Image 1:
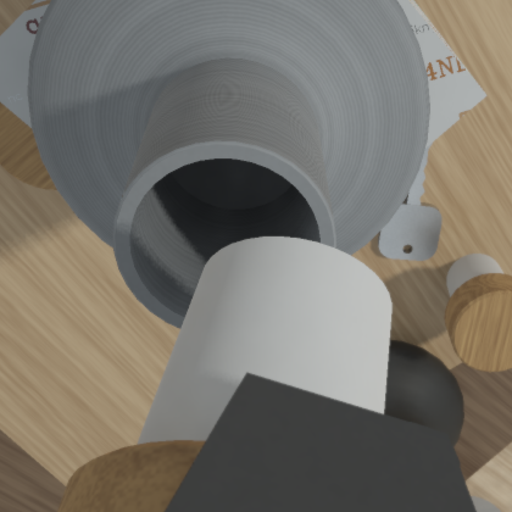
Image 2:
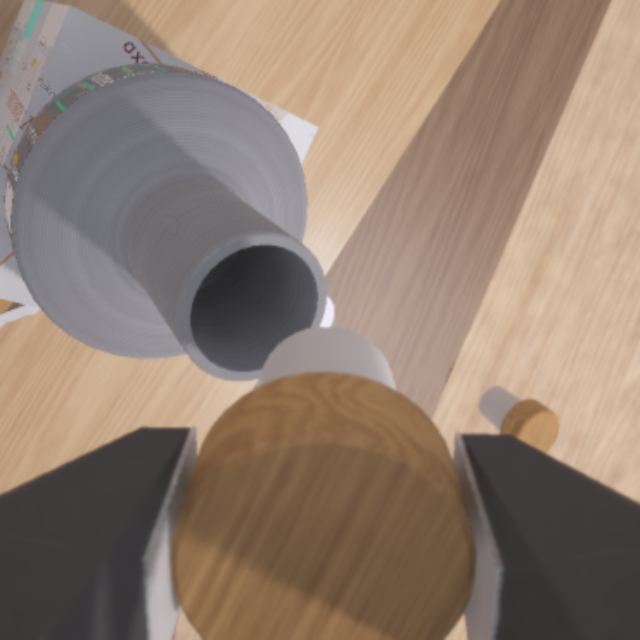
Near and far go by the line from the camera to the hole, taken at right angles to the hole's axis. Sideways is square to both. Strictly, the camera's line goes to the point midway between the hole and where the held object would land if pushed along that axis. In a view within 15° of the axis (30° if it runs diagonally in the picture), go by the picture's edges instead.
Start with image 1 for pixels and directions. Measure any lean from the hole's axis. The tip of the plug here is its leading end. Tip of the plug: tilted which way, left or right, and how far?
11° to the right
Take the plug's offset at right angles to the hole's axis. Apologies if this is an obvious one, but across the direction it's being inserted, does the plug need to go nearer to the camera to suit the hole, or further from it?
further
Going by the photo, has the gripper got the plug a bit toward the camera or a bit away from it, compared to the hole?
A bit toward the camera, 2.5 mm.
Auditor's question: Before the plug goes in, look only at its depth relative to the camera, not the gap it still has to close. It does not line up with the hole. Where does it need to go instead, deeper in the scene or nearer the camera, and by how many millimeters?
Deeper in the scene, 2.5 mm
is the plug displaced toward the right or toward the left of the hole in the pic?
toward the right
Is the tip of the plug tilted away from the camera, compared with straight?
No
